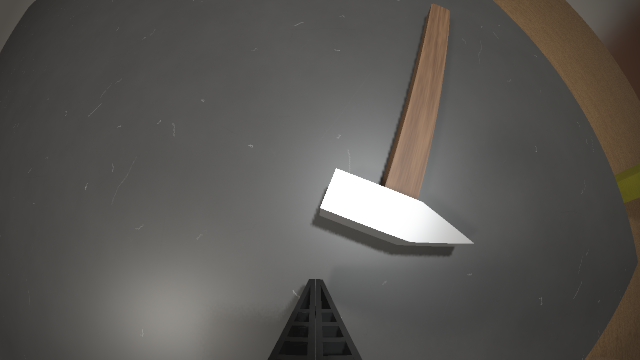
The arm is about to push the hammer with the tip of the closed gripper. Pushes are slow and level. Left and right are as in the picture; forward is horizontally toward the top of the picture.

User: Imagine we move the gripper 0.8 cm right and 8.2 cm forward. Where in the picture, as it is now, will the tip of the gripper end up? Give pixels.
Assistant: (330, 143)

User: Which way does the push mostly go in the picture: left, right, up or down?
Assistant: up

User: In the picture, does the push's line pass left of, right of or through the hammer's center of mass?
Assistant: Left of it

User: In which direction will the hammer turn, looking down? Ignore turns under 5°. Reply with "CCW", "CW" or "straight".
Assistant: CW

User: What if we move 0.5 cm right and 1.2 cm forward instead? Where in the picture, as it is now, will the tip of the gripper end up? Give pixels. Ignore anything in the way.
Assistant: (326, 271)

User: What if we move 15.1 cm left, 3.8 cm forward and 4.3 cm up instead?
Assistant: (53, 193)

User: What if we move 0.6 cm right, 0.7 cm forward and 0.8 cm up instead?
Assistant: (329, 281)
